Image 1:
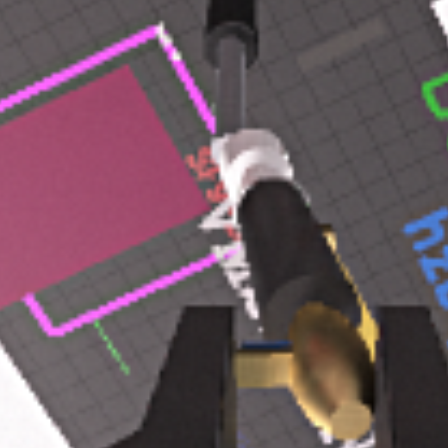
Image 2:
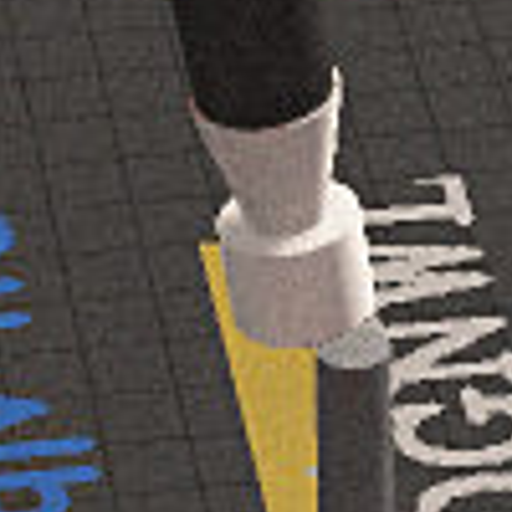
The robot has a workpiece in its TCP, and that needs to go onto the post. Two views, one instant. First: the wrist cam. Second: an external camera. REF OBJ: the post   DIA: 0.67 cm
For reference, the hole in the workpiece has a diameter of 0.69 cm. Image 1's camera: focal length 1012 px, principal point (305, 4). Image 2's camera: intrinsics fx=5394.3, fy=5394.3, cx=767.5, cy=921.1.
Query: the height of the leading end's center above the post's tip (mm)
3 mm

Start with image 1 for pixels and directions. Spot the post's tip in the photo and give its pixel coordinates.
(228, 151)

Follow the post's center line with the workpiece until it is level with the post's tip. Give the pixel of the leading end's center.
(251, 152)

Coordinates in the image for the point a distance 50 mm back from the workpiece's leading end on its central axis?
(304, 299)

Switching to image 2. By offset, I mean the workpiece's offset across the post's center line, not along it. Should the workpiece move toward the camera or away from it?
toward

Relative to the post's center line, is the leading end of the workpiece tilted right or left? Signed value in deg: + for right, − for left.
8

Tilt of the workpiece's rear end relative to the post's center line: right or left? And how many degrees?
Left, 8°

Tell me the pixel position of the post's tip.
(352, 346)

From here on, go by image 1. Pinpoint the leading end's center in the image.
(251, 158)

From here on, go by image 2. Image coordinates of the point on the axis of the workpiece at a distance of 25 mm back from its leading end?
(259, 63)

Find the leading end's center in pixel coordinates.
(304, 310)

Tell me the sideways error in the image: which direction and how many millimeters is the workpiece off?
Left, 4 mm

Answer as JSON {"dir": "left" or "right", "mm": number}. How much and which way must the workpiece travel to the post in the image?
{"dir": "right", "mm": 4}

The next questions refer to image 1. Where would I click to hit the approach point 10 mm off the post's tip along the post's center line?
(228, 174)

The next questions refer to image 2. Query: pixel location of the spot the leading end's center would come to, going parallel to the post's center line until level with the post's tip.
(305, 337)

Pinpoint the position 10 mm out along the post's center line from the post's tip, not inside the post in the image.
(351, 251)

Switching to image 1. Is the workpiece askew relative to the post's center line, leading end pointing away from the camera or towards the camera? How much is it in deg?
Away, 1°

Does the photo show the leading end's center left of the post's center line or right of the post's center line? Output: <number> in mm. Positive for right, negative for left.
4

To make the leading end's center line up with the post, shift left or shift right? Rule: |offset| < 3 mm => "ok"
Left
